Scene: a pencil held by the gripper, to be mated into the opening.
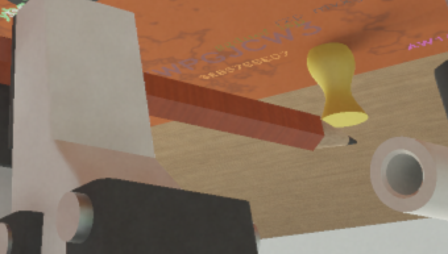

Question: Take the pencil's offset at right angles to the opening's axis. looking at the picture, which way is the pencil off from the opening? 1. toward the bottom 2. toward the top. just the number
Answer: 2

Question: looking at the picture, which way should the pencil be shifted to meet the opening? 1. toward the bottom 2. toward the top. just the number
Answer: 1
